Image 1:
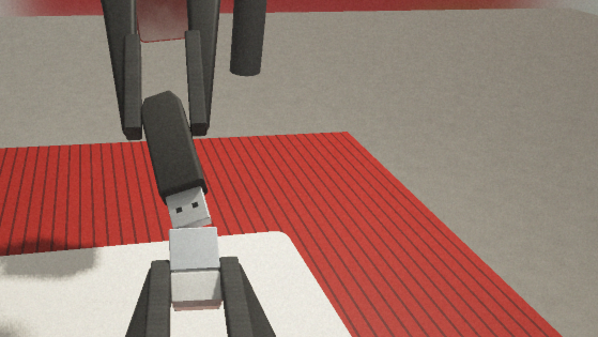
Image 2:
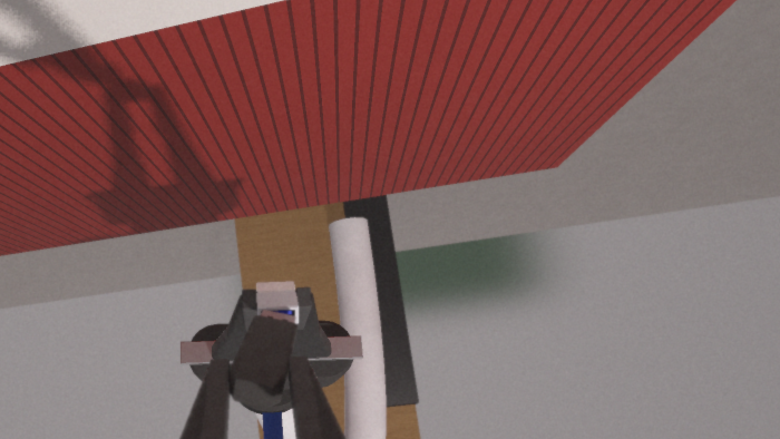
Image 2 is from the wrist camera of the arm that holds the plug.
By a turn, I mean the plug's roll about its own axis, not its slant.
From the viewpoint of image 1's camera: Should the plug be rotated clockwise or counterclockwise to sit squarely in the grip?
clockwise
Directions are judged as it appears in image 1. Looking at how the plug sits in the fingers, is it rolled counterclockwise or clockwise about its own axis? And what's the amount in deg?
counterclockwise, 11°
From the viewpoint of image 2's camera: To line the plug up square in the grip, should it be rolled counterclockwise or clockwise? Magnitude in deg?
counterclockwise, 11°
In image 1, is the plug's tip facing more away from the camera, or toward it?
toward
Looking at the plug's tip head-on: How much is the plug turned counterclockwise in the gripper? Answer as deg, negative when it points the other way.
11
